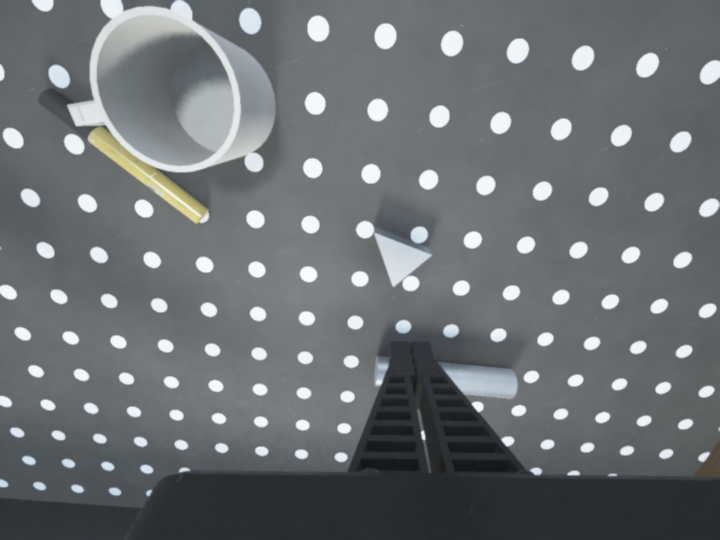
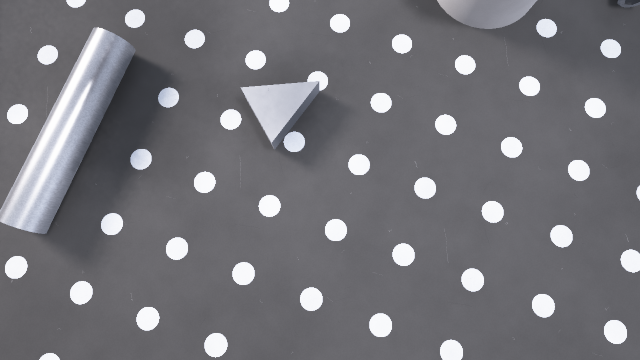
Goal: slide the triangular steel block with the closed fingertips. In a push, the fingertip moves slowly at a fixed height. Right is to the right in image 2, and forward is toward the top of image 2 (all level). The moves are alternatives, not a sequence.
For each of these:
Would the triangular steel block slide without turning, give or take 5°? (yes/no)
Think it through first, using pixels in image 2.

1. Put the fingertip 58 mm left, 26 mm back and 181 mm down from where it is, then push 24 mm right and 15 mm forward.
Center of mass: (278, 108)
Path: (234, 134) to (268, 115)
Looking along the push, its line passes 1 mm right of the center of mass.
That leaves almost no lever to turn it.
Answer: yes

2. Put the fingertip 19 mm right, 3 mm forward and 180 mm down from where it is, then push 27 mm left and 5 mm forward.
Center of mass: (278, 108)
Path: (342, 95) to (304, 88)
Looking along the push, its line passes 19 mm right of the center of mass.
Pushing on the right turns it counterclockwise.
Answer: no

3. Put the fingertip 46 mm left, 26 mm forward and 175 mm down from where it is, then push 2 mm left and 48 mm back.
Center of mass: (278, 108)
Path: (252, 61) to (247, 126)
Looking along the push, its line passes 20 mm right of the center of mass.
Pushing on the right turns it counterclockwise.
Answer: no
